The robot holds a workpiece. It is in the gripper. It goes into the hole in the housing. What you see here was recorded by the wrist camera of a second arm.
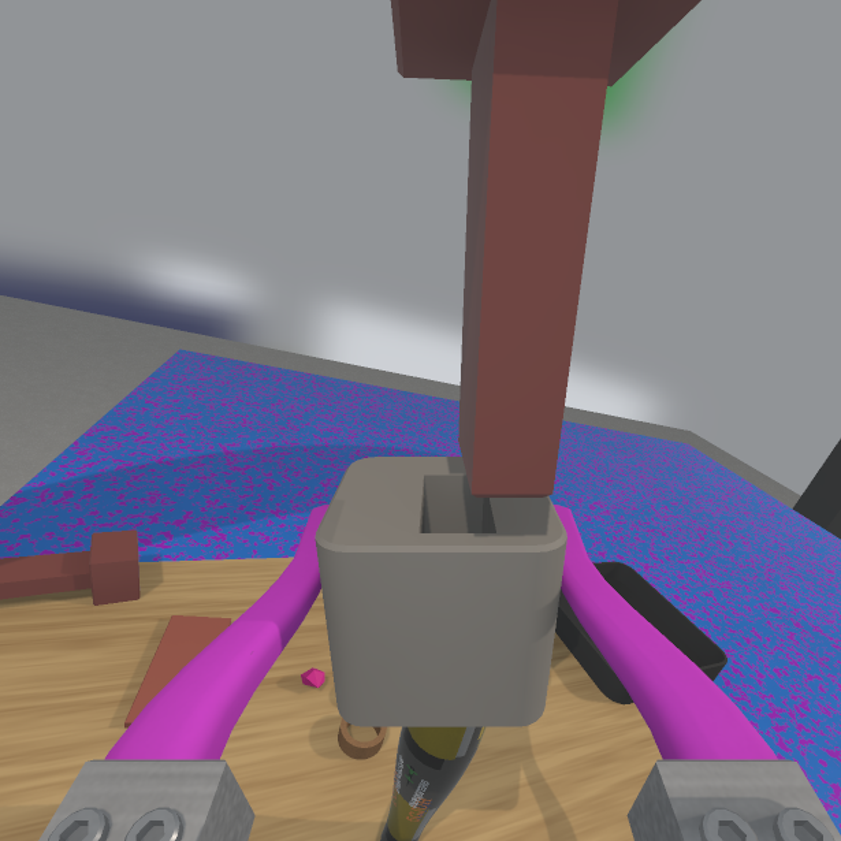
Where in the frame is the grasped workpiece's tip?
x=498, y=469

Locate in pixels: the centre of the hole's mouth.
x=455, y=500

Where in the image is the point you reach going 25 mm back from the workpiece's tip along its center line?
x=510, y=323

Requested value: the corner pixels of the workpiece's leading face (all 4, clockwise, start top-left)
x=463, y=447, x=515, y=447, x=543, y=497, x=477, y=497

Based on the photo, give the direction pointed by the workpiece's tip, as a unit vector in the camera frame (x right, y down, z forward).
[-0.02, 0.91, 0.42]

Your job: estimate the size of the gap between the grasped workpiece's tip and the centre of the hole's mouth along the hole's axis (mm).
10

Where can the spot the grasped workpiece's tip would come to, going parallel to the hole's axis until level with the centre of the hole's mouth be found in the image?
x=496, y=517

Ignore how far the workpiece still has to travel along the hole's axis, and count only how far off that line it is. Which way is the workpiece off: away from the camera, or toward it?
toward

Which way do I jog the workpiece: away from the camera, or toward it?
away

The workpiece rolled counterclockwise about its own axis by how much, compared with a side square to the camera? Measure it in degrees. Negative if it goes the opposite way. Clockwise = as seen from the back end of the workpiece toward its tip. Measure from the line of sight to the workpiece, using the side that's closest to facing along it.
11

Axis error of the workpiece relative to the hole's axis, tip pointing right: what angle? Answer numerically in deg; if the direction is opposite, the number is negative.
-1

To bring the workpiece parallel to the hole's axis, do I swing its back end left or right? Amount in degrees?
1° left

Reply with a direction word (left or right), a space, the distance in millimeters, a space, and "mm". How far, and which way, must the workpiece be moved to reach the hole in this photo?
left 8 mm

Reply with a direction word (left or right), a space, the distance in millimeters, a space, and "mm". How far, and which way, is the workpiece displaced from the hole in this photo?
right 8 mm

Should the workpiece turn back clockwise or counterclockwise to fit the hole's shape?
clockwise
